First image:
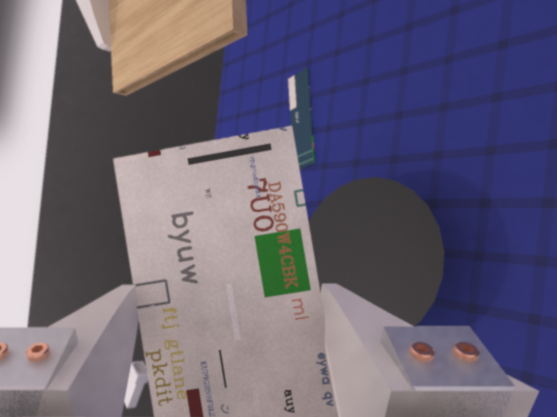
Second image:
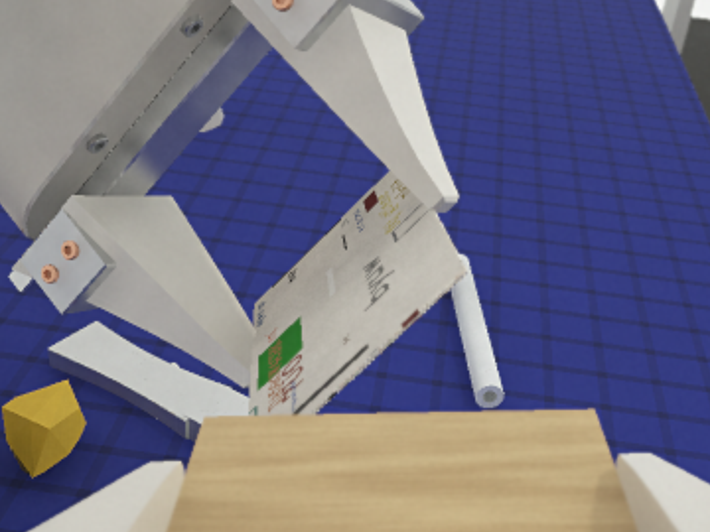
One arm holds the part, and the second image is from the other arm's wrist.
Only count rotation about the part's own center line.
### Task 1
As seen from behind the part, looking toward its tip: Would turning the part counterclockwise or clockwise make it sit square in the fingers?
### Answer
clockwise
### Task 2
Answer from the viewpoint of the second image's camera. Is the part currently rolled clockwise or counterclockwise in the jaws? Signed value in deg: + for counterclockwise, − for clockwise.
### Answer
-3
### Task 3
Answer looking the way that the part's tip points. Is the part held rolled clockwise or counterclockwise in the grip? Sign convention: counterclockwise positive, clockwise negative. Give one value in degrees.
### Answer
3
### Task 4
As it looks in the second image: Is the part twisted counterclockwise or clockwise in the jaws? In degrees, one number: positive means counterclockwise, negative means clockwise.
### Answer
-3
